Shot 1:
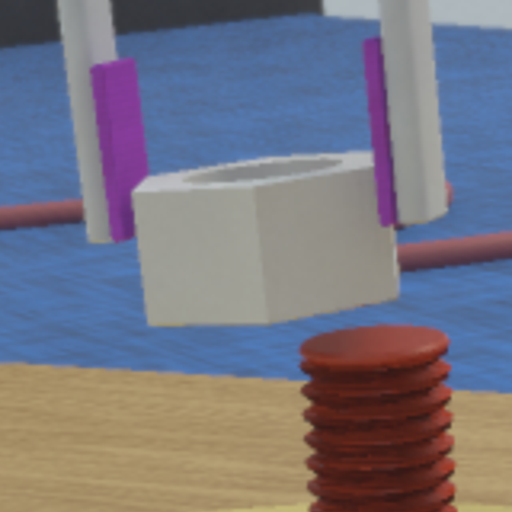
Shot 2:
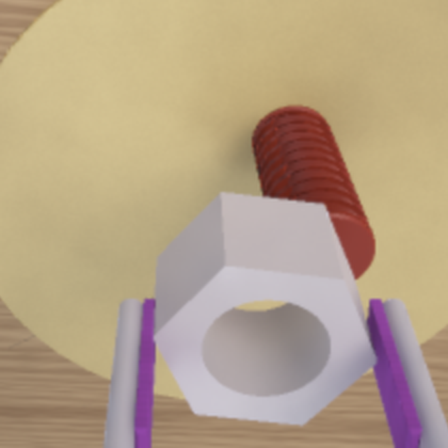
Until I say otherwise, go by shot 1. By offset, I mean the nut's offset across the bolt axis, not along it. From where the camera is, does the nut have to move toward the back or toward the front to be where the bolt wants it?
front
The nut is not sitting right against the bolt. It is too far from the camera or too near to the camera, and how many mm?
Too far from the camera, by 8 mm.
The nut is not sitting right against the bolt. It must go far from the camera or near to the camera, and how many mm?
Near to the camera, by 8 mm.
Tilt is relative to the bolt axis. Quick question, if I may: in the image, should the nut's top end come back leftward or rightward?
It should come back 2° rightward.
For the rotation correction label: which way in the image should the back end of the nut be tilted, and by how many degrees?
Right, 2°
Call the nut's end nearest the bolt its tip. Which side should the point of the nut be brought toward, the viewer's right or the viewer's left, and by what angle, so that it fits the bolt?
The viewer's left, 2°
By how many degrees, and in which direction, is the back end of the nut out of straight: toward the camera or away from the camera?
2°, away from the camera
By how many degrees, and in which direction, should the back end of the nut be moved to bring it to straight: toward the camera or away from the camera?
2°, toward the camera
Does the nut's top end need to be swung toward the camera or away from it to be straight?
The top end needs to be swung toward the camera.
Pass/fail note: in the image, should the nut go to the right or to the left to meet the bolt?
To the right
